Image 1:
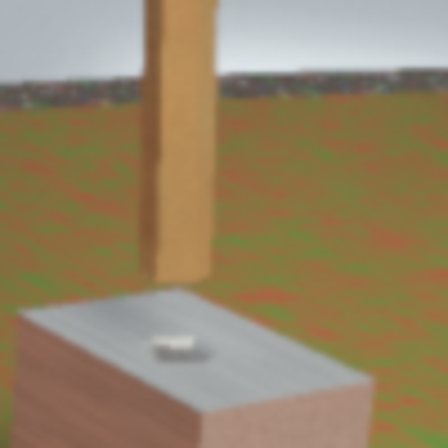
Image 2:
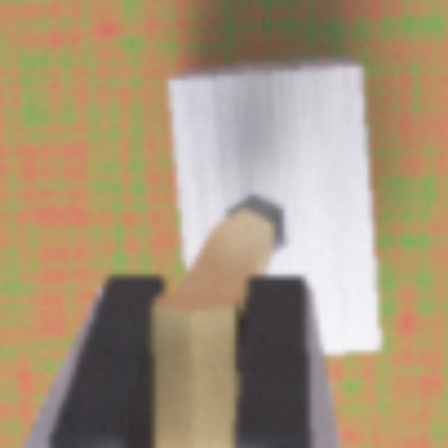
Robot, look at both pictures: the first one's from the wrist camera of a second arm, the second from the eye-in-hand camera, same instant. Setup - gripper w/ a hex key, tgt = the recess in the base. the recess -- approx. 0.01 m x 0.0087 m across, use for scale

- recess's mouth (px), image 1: (177, 350)
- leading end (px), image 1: (174, 277)
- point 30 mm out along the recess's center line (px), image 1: (191, 133)
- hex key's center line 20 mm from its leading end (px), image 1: (178, 131)
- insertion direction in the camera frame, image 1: [-0.01, 0.91, 0.41]
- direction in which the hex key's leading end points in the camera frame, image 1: [0.03, 0.90, 0.42]
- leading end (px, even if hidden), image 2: (244, 239)
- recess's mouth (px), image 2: (255, 226)
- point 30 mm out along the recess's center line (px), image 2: (249, 263)
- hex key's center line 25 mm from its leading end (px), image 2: (228, 274)
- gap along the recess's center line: 11 mm
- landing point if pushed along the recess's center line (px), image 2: (246, 227)
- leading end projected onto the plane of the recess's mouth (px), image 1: (168, 351)
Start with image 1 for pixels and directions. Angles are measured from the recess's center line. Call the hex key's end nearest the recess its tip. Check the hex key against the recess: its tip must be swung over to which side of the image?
Left
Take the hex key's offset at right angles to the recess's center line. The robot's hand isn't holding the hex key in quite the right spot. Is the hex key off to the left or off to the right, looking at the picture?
It's off to the left.
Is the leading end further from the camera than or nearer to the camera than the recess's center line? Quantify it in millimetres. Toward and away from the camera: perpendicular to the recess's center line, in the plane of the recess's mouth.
1 mm nearer
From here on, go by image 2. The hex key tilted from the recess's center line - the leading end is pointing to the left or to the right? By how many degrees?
3° right
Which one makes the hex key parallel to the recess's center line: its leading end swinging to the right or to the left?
left
